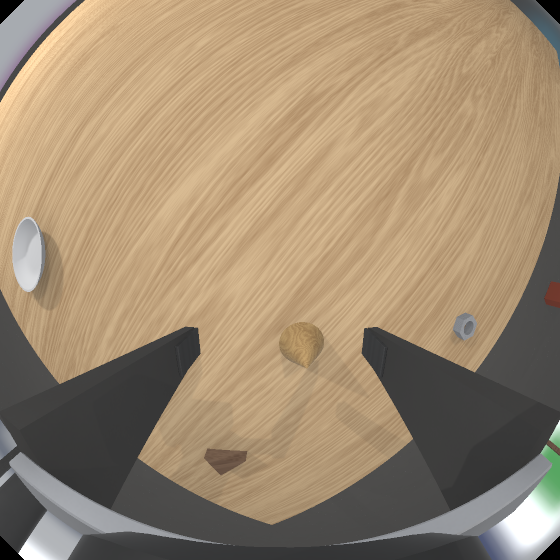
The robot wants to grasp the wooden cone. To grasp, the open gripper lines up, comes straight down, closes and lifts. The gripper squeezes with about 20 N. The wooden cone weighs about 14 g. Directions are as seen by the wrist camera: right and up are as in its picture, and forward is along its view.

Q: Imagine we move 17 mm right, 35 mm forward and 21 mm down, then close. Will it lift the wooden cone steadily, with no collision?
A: Yes.

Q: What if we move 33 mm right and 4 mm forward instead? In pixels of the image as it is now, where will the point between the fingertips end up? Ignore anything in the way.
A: (335, 340)

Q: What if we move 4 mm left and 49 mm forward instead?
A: (276, 327)

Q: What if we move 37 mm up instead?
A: (281, 280)

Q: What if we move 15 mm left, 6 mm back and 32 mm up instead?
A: (253, 288)
